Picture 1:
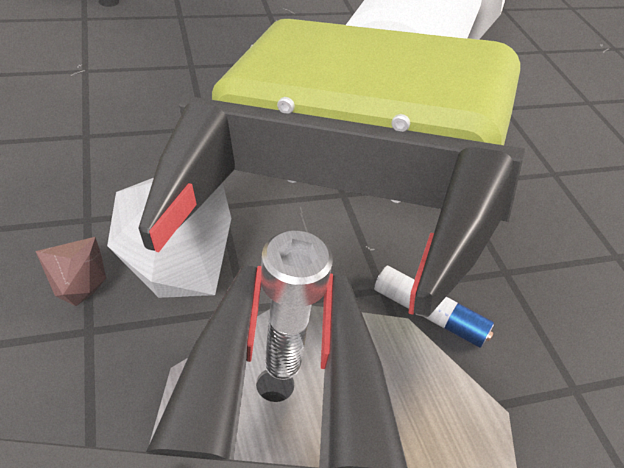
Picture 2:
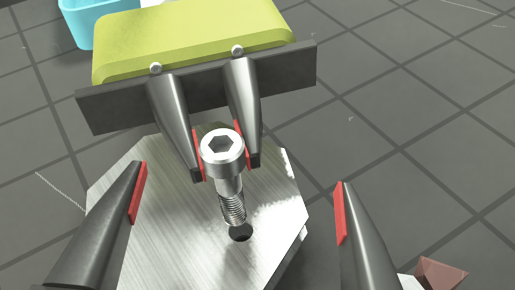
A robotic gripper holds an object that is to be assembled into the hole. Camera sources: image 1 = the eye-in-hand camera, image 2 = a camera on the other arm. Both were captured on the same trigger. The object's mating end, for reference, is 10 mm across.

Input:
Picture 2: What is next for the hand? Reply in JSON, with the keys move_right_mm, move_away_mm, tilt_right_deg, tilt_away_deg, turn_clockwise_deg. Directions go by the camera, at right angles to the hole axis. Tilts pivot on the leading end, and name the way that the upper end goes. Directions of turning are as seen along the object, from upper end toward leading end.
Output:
{"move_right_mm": 1.3, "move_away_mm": -0.2, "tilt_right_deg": 0, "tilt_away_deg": 0, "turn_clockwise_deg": 0}
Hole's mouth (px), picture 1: [275, 384]
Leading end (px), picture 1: [282, 364]
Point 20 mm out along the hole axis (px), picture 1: [280, 345]
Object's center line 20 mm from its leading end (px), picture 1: [288, 321]
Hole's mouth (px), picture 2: [240, 230]
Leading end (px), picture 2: [235, 216]
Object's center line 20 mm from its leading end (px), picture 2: [229, 188]
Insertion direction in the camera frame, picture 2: [0.07, 0.65, 0.76]
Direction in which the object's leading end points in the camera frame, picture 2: [0.07, 0.65, 0.76]
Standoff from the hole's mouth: 12 mm
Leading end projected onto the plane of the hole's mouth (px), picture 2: [237, 230]
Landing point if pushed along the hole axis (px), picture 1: [279, 385]

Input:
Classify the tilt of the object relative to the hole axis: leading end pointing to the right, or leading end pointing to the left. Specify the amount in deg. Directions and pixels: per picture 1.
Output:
0°

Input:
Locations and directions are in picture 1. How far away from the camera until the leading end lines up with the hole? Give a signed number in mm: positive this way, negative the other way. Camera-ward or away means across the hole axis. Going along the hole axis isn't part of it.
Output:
0
